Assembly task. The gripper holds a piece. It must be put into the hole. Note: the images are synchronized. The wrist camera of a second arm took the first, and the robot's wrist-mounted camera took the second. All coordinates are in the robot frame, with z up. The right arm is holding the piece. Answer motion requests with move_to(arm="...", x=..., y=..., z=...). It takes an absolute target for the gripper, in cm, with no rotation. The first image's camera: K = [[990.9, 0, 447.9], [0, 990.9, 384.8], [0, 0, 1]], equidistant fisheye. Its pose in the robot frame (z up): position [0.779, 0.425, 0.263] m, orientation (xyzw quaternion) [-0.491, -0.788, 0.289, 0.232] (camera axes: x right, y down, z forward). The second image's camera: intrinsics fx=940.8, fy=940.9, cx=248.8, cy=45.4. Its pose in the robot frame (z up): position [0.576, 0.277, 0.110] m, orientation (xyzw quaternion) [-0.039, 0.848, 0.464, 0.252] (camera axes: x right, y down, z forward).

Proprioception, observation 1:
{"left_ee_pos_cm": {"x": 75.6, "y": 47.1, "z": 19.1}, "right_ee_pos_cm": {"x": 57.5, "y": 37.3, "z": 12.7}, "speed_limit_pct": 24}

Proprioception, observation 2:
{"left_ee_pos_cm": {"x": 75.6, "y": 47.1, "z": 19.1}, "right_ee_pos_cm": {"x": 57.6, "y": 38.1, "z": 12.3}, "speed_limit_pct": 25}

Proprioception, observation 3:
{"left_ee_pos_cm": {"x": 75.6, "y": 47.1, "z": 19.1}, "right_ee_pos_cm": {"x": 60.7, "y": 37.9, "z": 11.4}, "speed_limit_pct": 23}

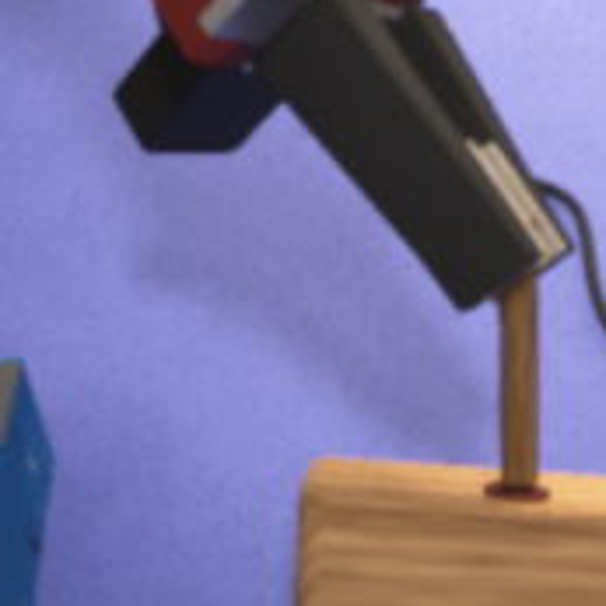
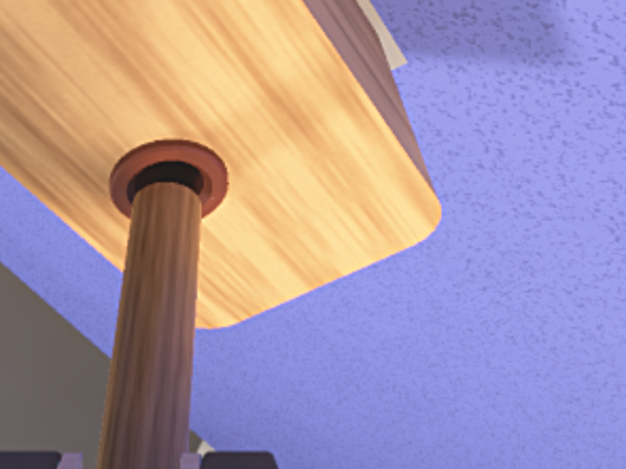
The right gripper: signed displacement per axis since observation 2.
{"x": 3.1, "y": -0.2, "z": -0.9}
